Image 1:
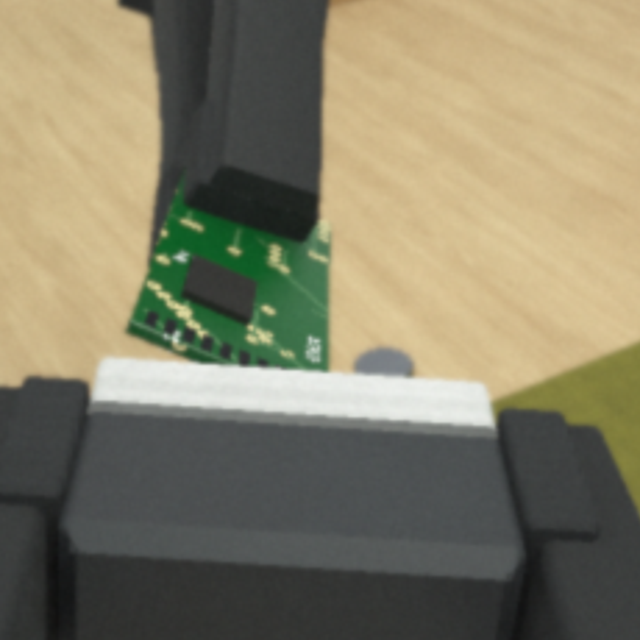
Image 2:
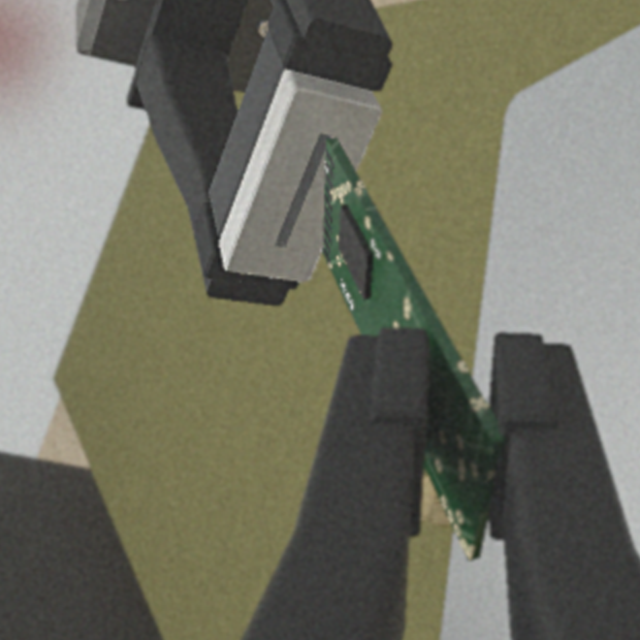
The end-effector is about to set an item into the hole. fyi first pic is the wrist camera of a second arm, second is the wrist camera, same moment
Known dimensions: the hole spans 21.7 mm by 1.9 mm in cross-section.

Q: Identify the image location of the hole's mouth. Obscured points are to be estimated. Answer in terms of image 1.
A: [288, 436]
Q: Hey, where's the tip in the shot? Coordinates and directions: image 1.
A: [227, 369]
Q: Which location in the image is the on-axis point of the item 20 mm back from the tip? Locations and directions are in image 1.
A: [240, 292]
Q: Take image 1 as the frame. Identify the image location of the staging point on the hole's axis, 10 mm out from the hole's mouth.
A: [288, 376]
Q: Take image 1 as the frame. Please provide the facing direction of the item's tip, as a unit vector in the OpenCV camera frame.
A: [-0.04, 0.31, -0.95]
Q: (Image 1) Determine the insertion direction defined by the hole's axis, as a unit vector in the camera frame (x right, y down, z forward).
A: [-0.01, 0.42, -0.91]
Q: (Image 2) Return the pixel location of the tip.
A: [328, 197]
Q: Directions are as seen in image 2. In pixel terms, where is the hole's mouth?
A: [302, 192]
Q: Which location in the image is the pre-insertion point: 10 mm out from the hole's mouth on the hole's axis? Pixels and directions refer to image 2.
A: [314, 228]
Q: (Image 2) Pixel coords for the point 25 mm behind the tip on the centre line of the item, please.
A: [388, 313]
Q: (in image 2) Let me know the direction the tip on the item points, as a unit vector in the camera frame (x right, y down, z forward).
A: [-0.40, -0.57, 0.71]
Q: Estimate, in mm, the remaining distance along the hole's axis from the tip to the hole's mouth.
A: 10 mm
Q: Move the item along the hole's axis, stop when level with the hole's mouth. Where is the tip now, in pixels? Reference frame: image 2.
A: [314, 160]
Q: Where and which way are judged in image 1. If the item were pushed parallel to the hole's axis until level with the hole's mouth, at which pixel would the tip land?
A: [221, 431]
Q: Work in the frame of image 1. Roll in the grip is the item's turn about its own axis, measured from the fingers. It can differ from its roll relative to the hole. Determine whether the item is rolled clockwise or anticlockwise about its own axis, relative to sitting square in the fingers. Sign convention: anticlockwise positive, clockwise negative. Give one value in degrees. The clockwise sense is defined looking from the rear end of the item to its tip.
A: -3
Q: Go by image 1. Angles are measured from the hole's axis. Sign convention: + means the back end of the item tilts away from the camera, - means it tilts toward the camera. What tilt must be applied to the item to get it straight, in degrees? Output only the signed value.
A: -7
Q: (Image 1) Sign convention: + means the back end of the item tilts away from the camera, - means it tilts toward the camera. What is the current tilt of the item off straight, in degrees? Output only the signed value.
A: +7
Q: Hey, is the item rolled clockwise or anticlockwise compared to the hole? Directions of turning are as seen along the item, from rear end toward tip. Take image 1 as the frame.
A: anticlockwise
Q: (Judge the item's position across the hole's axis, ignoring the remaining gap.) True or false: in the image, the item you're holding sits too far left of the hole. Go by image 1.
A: True
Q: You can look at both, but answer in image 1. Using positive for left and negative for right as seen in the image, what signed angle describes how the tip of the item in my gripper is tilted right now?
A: 2°
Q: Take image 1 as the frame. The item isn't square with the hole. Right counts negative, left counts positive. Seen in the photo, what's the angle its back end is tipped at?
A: -2°
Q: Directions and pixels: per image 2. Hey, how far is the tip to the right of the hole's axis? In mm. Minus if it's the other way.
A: +4
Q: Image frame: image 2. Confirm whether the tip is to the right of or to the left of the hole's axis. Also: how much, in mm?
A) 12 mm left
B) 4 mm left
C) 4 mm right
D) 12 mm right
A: C
